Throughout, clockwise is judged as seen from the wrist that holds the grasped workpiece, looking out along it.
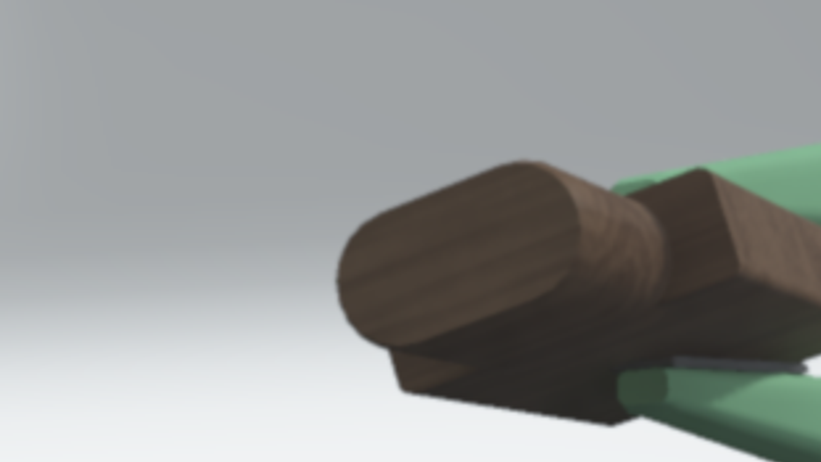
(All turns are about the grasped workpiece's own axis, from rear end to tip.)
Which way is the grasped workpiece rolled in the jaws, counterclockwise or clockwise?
clockwise
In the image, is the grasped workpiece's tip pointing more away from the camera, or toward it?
toward
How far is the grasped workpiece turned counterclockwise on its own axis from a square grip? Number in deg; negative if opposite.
-15
